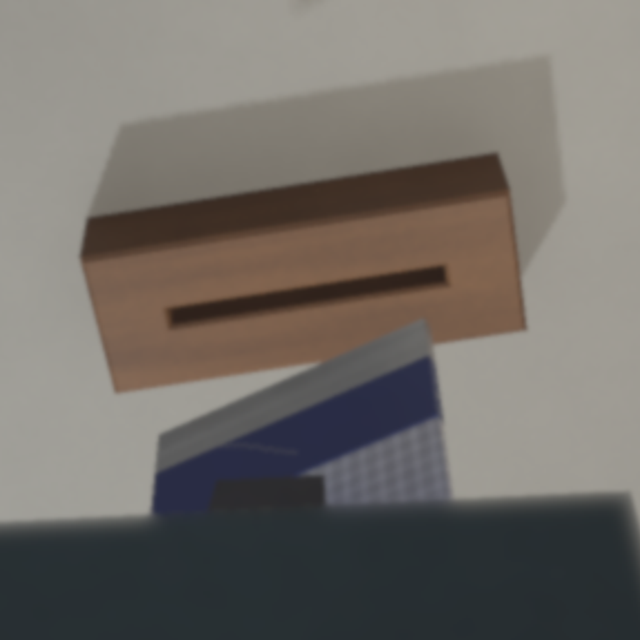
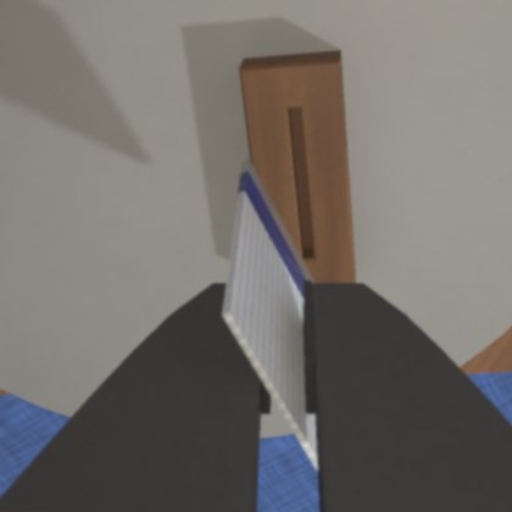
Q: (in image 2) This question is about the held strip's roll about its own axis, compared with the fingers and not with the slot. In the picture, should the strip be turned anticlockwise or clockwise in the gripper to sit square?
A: clockwise
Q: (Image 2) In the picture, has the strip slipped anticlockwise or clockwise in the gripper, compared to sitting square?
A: anticlockwise
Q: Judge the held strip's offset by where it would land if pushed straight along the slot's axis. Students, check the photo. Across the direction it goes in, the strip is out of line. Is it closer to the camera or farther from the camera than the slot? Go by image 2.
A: Farther
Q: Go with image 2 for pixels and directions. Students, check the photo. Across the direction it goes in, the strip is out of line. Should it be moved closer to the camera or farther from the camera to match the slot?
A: Closer
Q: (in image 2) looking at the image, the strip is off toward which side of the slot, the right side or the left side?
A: the left side
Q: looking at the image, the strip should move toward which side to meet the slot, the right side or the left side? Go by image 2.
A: the right side
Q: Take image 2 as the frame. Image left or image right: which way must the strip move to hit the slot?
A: Image right
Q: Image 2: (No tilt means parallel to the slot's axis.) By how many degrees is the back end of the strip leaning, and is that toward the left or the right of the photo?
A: 4°, toward the right.
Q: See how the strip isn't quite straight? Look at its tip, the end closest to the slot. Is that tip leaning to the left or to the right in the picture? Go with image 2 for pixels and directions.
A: Left
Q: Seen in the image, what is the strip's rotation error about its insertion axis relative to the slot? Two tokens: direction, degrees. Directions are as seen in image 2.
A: anticlockwise 20
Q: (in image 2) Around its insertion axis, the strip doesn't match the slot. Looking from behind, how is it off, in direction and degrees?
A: Counter-clockwise by 20°
